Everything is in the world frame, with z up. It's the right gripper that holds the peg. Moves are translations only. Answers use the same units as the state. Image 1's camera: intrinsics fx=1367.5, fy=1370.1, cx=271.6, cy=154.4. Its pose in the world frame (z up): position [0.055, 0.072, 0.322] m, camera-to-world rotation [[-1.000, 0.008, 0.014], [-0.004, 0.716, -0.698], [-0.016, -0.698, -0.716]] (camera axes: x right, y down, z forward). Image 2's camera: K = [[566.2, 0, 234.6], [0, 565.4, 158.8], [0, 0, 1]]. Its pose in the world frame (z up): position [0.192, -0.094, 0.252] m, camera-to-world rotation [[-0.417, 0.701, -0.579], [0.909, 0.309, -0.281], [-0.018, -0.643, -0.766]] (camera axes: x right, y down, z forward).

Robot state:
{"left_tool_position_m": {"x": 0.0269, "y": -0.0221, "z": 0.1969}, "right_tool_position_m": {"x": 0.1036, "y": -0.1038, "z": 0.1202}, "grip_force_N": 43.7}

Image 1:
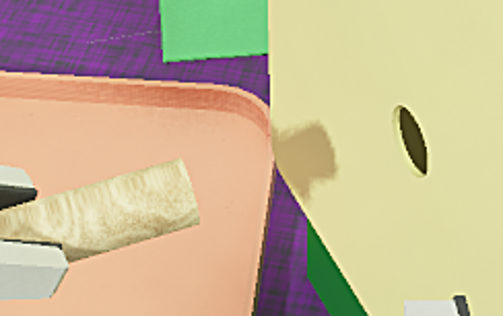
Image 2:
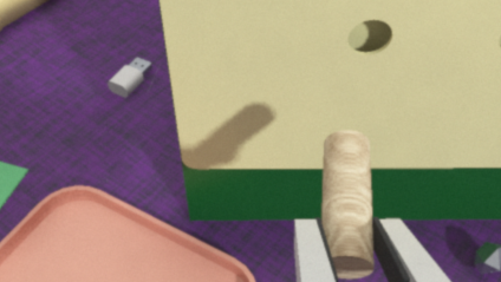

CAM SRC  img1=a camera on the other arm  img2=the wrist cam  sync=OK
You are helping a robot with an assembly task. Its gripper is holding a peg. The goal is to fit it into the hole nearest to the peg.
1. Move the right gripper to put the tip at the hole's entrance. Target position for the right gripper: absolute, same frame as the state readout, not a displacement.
{"x": 0.0598, "y": -0.1102, "z": 0.1272}
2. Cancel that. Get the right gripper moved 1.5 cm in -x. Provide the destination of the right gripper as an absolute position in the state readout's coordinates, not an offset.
{"x": 0.0886, "y": -0.1038, "z": 0.1202}
